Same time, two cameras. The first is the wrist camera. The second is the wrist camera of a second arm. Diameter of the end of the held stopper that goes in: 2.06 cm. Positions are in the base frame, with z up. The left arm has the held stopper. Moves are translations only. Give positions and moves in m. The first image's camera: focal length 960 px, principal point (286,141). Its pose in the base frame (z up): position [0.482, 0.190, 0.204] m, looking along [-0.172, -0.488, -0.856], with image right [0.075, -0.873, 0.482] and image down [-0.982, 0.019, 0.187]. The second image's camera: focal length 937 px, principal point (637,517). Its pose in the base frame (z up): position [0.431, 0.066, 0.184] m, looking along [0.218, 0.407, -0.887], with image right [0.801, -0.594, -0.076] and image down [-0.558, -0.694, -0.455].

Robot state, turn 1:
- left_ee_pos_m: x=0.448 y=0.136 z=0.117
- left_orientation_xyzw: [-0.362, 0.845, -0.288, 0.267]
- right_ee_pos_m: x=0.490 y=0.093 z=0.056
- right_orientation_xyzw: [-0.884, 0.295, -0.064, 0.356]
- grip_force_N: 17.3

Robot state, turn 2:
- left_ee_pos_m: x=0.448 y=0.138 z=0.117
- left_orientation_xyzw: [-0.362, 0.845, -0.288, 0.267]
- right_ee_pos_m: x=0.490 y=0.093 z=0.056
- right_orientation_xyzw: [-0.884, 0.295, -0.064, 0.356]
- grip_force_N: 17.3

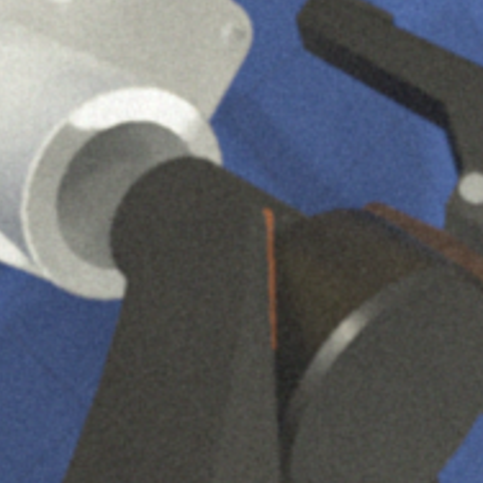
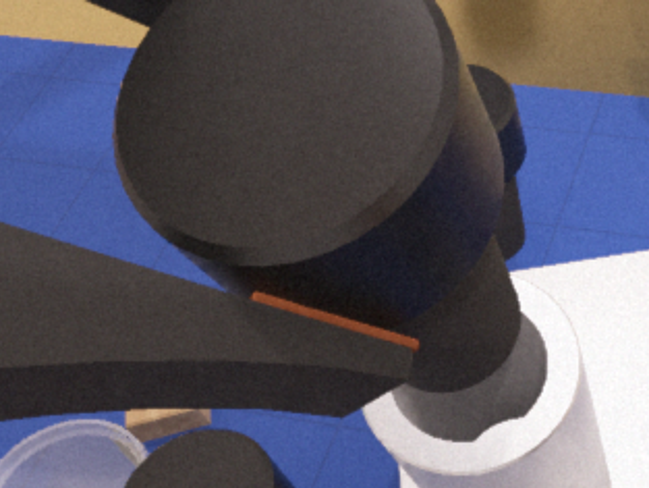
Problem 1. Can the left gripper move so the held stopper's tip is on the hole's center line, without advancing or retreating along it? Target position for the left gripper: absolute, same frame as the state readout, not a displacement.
x=0.448 y=0.138 z=0.117
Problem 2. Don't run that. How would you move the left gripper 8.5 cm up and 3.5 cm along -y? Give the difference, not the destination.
x=0.000 y=-0.035 z=0.085
